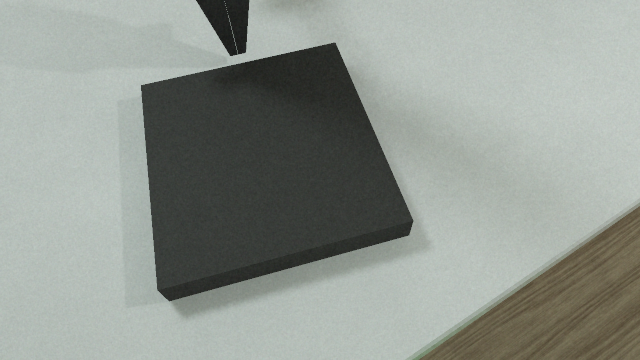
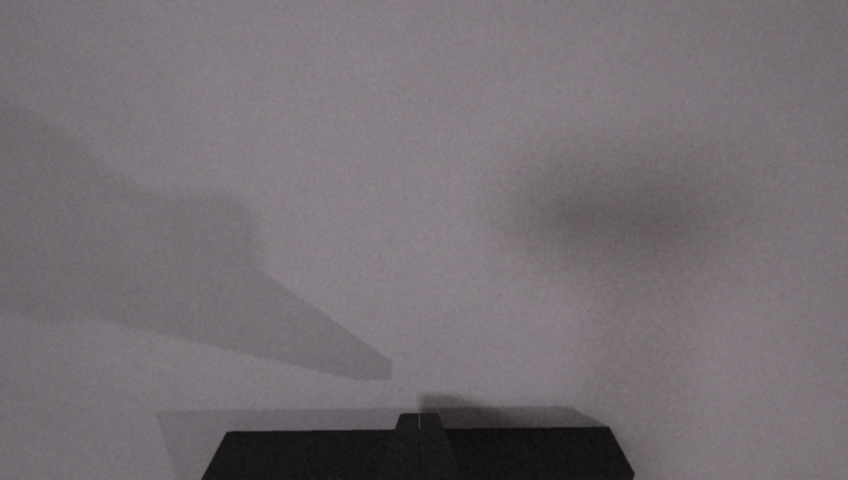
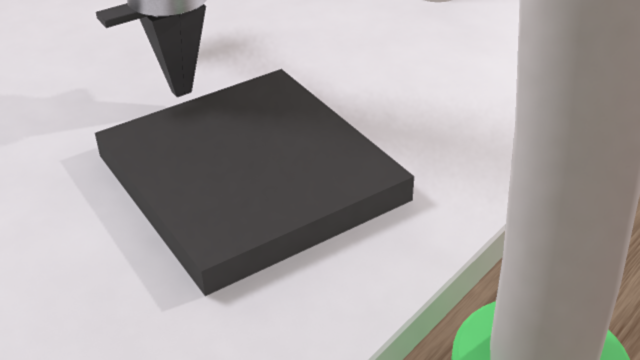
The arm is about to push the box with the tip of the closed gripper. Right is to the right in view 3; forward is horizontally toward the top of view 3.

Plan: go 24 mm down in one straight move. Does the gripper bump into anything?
Yes
